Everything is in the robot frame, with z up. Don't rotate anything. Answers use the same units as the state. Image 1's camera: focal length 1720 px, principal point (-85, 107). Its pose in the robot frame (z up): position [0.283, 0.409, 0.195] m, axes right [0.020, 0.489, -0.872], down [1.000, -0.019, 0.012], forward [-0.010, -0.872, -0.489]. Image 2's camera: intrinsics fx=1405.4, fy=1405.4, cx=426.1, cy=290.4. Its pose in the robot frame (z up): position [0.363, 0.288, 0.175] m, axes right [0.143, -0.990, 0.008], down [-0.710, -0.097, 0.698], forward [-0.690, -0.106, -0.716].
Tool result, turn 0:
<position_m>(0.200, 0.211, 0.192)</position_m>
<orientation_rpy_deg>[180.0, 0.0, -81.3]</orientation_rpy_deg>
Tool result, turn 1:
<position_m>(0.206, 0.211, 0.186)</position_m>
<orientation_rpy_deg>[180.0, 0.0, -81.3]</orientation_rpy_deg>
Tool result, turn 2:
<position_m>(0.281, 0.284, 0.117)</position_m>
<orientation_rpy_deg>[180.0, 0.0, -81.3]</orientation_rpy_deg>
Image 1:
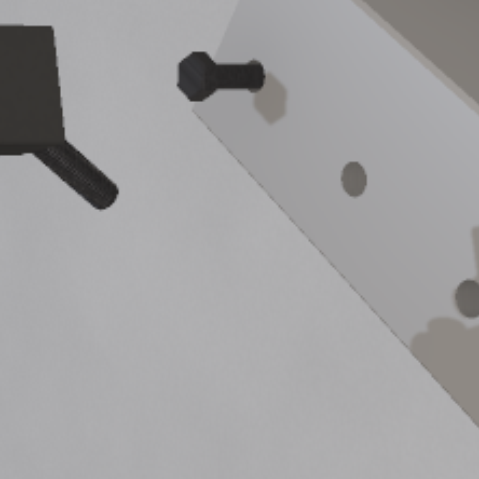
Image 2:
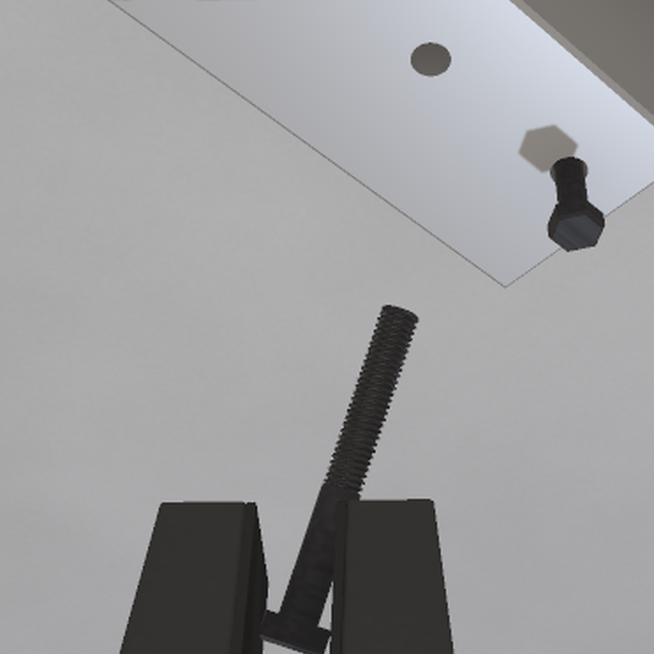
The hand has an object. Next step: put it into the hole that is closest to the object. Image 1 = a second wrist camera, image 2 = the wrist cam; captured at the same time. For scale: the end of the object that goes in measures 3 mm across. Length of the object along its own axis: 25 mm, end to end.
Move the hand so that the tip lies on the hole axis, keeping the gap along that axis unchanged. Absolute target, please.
(0.281, 0.281, 0.117)
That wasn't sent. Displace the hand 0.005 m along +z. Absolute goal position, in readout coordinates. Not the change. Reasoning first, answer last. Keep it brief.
Now at (0.281, 0.284, 0.117)
Move by (0.000, 0.000, 0.005)
x: 0.281 + 0.000 = 0.281
y: 0.284 + 0.000 = 0.284
z: 0.117 + 0.005 = 0.122
Final answer: (0.281, 0.284, 0.122)
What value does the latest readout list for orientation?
[180.0, 0.0, -81.3]
